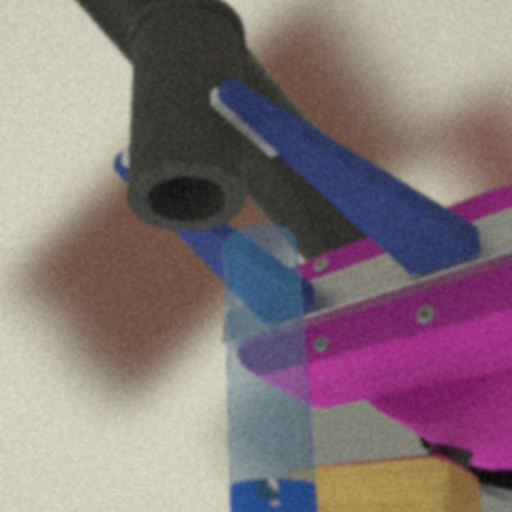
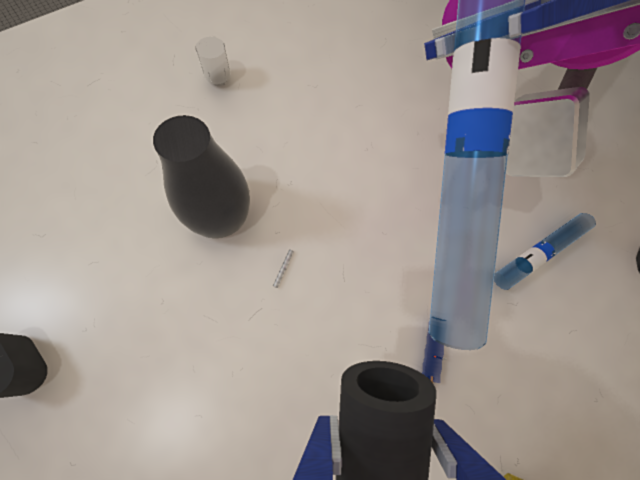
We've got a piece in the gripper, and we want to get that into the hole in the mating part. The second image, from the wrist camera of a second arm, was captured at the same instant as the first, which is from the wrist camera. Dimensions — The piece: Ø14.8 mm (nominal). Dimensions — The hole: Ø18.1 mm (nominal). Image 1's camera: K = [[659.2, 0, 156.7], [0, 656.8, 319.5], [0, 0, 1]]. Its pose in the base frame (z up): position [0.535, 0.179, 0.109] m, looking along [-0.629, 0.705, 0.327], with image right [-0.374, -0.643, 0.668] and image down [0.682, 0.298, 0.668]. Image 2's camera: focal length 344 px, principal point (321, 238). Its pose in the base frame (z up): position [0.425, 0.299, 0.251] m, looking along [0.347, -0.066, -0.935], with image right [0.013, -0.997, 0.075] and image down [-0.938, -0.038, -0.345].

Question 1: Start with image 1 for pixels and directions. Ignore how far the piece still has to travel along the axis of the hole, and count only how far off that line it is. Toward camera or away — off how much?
7.9 mm toward the camera.

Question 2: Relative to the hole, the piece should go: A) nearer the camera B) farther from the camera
B

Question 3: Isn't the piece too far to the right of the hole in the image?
Yes

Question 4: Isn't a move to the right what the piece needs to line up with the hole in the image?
No

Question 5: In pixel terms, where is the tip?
(259, 240)

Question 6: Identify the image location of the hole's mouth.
(186, 200)

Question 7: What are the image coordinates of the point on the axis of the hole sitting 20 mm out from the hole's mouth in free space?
(186, 278)

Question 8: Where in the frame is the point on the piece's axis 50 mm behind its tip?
(272, 489)

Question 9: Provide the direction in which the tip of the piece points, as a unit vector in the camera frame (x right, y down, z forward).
[0.02, -0.91, 0.40]

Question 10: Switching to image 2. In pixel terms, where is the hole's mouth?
(387, 383)

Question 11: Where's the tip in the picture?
(456, 339)

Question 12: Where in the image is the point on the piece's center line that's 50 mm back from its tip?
(475, 152)

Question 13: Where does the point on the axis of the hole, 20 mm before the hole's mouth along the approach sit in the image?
(392, 317)

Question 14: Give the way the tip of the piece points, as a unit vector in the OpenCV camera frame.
[-0.05, 0.99, 0.13]

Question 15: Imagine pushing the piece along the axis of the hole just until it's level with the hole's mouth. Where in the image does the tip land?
(451, 393)

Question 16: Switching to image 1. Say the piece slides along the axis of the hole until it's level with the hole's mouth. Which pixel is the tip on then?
(256, 176)
